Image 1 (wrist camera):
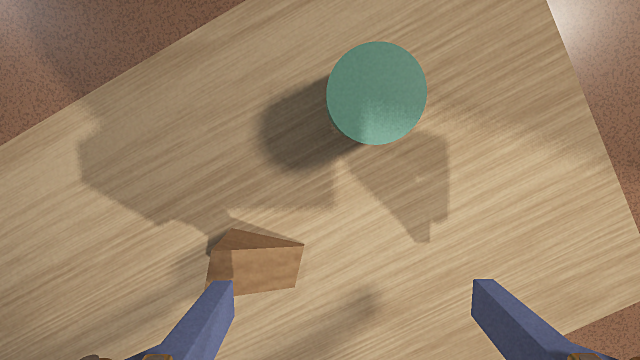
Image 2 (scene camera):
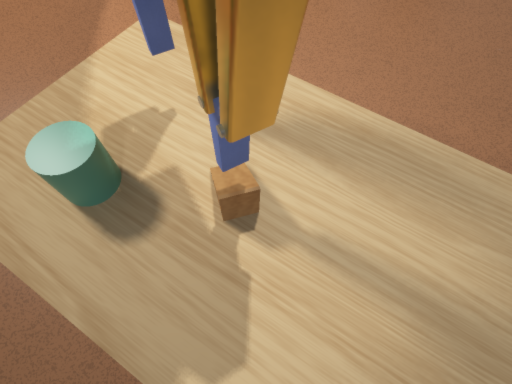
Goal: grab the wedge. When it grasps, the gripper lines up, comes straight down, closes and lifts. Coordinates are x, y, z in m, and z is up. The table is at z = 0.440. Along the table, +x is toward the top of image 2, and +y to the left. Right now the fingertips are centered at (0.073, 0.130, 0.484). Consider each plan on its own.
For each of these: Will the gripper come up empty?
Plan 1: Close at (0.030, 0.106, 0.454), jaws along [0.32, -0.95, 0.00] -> No
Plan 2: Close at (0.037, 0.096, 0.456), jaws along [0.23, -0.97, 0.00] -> No
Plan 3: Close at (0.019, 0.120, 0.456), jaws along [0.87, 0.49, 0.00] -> Yes
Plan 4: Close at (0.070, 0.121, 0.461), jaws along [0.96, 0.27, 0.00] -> Yes
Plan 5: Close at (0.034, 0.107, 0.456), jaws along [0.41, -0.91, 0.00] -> No
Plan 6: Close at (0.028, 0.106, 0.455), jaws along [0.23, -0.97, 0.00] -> No
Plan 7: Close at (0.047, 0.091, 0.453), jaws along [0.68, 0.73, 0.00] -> Yes
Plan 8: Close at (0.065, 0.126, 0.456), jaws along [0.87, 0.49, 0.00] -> Yes
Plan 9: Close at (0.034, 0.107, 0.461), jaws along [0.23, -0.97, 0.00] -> No
